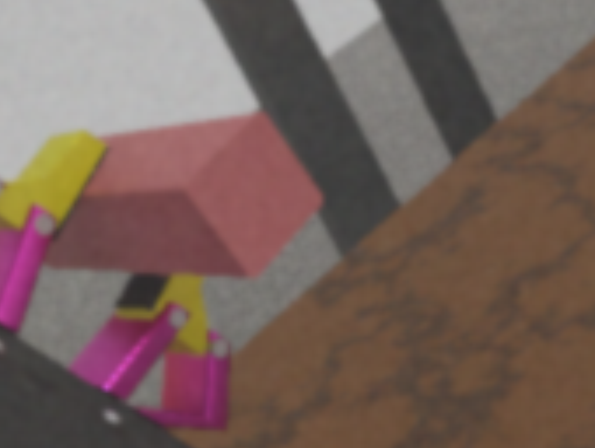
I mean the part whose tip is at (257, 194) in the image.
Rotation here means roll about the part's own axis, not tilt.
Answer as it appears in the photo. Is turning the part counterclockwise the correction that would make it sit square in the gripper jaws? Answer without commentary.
yes

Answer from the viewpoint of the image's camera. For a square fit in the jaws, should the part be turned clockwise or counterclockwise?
counterclockwise

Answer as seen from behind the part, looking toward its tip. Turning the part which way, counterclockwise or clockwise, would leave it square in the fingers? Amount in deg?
clockwise, 16°

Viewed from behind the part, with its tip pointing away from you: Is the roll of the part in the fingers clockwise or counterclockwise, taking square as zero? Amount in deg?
counterclockwise, 16°
